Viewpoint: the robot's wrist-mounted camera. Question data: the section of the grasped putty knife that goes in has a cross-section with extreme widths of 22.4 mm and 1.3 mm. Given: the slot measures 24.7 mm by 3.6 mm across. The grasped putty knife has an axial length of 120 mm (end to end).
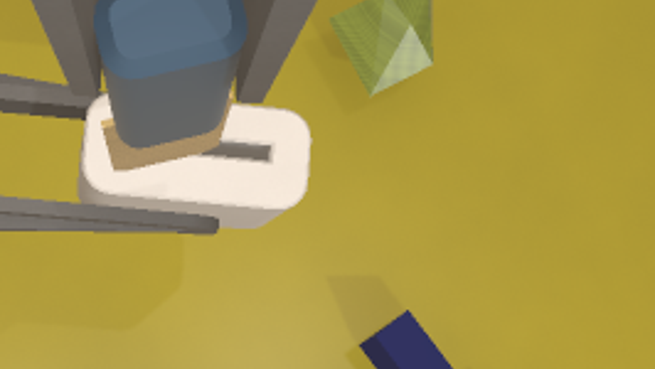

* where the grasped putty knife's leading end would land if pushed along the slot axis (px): (157, 173)

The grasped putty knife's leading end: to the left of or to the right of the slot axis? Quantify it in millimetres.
left, 13.7 mm

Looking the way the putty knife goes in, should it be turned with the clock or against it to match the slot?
With it

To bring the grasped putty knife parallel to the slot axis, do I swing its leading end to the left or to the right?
left
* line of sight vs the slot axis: 12.5°
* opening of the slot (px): (217, 147)
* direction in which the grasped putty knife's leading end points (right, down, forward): [-0.01, 0.02, 1.00]
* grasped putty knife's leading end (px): (165, 160)

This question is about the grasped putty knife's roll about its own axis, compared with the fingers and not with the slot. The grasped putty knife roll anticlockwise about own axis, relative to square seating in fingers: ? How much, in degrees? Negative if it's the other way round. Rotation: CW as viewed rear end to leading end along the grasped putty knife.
+15.6

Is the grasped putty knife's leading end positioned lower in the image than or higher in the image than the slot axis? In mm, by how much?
lower, 6.1 mm

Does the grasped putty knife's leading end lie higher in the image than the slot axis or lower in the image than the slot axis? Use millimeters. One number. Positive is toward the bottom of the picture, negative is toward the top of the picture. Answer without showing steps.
+6.1

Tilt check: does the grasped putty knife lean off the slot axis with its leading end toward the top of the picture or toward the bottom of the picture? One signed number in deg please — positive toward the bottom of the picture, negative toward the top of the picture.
-1.2

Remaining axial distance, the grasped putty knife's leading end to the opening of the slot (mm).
Unclear when looking along the axis: roughly 0 to 28 mm. A look from the side would help.
